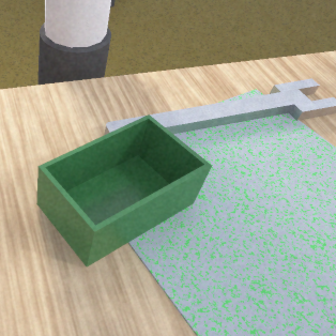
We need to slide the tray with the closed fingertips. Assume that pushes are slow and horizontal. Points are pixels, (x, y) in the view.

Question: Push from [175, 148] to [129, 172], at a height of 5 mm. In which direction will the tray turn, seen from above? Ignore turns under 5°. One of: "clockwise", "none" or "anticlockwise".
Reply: anticlockwise
